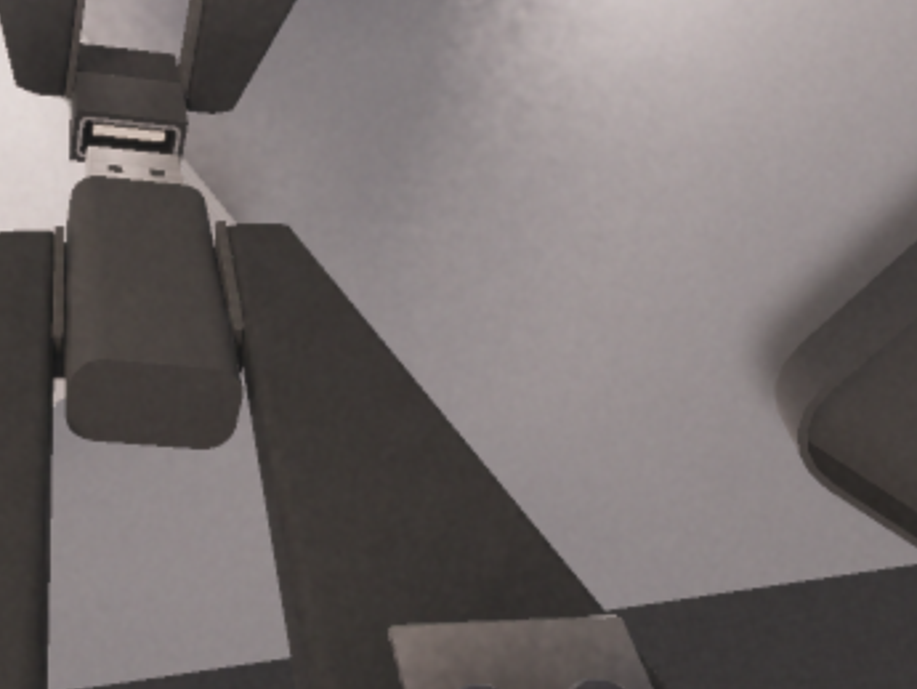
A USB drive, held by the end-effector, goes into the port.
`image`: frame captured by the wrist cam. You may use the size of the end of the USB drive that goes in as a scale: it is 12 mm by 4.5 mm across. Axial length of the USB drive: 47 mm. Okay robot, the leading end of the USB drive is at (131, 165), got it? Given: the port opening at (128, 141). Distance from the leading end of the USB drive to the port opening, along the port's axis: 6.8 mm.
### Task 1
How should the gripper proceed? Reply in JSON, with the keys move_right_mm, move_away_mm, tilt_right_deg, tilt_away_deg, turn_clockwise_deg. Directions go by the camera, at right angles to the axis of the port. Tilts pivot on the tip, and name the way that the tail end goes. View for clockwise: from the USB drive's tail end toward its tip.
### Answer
{"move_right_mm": -0.2, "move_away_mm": 0.0, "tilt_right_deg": 0, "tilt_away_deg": 0, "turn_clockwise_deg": 0}
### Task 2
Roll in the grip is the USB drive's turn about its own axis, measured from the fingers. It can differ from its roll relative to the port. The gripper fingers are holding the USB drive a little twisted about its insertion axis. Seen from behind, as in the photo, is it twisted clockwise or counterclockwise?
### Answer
Clockwise
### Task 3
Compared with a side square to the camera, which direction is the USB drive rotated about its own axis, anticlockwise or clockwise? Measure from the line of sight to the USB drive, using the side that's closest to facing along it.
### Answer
clockwise
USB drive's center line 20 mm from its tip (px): (139, 248)
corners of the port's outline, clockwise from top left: (84, 119), (177, 130), (171, 163), (79, 153)
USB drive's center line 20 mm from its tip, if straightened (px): (138, 248)
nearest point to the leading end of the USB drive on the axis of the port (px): (130, 165)
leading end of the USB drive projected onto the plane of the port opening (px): (129, 141)
